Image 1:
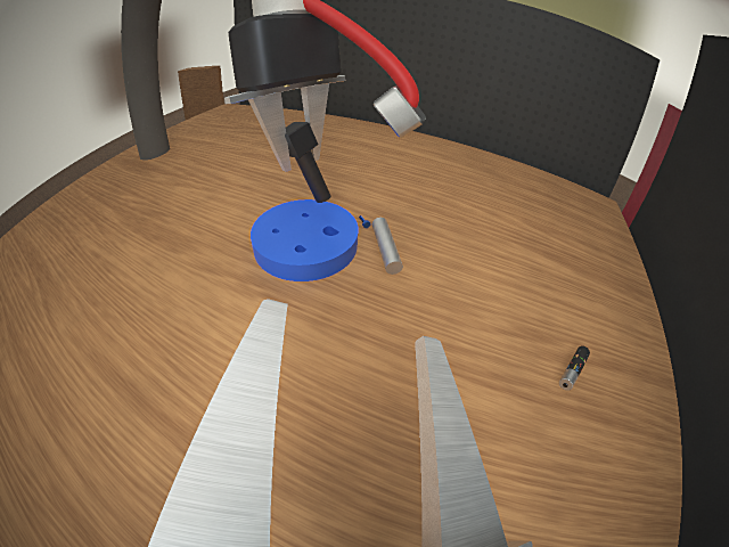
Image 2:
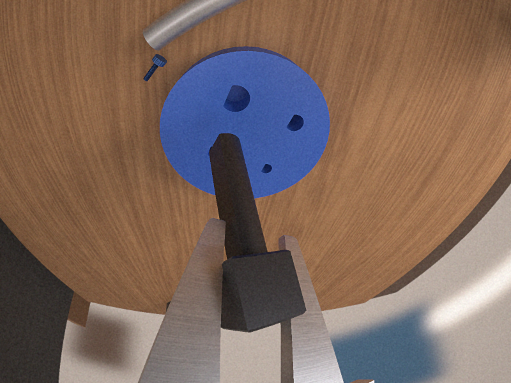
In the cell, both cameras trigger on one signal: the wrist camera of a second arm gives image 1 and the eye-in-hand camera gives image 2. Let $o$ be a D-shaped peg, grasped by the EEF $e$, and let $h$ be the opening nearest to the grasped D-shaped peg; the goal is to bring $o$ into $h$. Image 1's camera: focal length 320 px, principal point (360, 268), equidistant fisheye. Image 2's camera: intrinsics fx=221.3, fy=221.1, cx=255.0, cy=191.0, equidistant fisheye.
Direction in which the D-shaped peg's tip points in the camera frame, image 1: [0.30, 0.65, 0.70]
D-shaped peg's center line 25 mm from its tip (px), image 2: (231, 189)
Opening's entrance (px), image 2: (235, 98)
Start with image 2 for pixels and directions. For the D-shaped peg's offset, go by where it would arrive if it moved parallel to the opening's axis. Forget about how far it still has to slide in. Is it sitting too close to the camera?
No
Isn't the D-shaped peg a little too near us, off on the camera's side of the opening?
No
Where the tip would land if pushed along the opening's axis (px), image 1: (324, 225)
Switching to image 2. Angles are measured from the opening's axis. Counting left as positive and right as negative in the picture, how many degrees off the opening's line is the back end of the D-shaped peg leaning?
-10.5°
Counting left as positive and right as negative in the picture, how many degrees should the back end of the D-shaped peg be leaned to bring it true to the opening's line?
10.5°
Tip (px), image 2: (223, 144)
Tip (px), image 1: (323, 197)
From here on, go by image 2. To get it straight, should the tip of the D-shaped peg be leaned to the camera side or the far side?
Lean it 18.1° to the far side.
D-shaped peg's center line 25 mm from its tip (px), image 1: (314, 177)
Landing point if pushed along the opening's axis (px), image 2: (225, 115)
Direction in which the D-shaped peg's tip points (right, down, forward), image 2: [-0.22, -0.88, 0.43]
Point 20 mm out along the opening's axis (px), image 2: (235, 112)
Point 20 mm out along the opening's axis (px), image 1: (331, 215)
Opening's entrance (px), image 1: (331, 230)
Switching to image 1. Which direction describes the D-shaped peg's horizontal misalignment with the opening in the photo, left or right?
Left
